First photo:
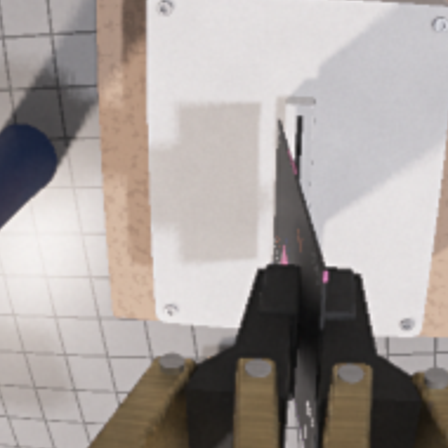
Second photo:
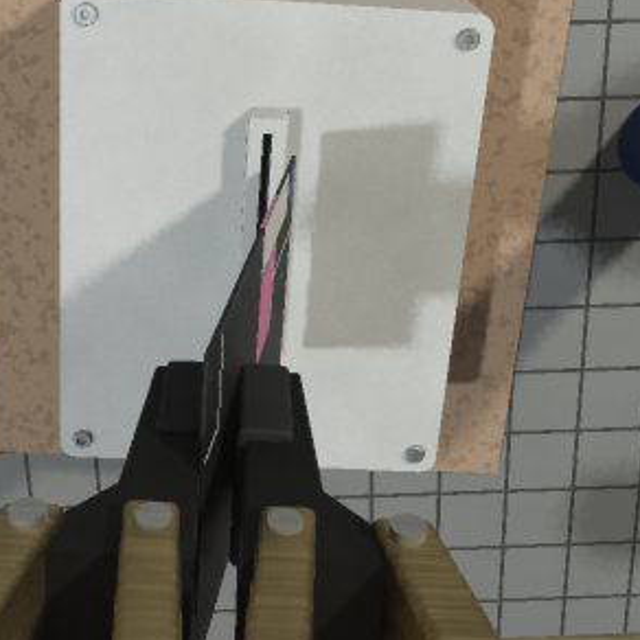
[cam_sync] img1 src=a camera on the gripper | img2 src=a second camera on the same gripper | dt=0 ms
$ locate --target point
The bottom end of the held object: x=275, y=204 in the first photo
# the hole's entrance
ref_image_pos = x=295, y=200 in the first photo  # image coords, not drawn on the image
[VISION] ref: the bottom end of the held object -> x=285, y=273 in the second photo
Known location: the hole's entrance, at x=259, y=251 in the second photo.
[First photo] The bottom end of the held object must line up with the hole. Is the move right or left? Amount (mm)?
5.8 mm right
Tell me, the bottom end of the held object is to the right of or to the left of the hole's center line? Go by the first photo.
Left
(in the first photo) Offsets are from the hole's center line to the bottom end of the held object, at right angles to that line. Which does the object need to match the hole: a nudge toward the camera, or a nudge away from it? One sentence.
It needs a nudge away from the camera.
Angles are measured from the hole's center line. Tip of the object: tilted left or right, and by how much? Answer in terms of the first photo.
Left by 9°
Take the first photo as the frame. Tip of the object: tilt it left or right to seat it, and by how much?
Right by 9°
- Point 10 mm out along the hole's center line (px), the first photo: x=294, y=214
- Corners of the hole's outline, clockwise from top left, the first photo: x=296, y=115, x=303, y=116, x=295, y=276, x=289, y=276
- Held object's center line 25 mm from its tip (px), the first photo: x=284, y=243
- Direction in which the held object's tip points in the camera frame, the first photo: [-0.19, -0.32, 0.93]
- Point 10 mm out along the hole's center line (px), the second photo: x=259, y=270
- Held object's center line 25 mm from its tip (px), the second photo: x=267, y=326
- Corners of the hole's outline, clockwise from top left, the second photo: x=262, y=134, x=272, y=135, x=256, y=360, x=247, y=359
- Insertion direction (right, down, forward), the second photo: [-0.03, -0.32, 0.95]
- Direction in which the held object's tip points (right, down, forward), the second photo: [0.14, -0.30, 0.94]
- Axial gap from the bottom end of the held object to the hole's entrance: 7.1 mm
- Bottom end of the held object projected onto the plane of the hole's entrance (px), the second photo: x=284, y=259
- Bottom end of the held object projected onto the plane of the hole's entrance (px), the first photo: x=277, y=194
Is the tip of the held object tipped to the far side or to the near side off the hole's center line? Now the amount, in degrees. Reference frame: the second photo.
1° to the far side
